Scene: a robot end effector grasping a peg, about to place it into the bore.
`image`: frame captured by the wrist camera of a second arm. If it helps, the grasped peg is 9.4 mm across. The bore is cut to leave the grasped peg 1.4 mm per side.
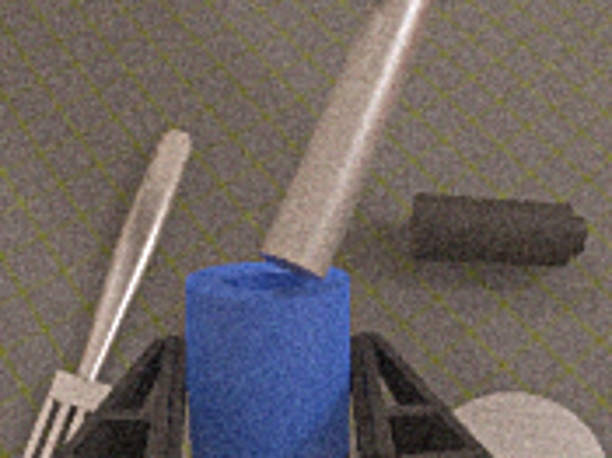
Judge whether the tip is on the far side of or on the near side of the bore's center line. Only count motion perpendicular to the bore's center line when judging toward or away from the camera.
Near side
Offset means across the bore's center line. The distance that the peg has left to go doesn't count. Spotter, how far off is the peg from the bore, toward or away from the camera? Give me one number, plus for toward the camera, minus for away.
+9.3 mm
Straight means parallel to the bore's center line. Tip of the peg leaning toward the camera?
Yes
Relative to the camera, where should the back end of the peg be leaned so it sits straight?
Toward the camera
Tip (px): (291, 267)
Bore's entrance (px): (266, 278)
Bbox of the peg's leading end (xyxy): [258, 252, 323, 281]
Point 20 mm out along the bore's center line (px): (264, 141)
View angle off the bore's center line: 77 degrees
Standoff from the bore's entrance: 3.8 mm
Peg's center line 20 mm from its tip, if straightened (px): (288, 118)
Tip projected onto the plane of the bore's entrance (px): (291, 294)
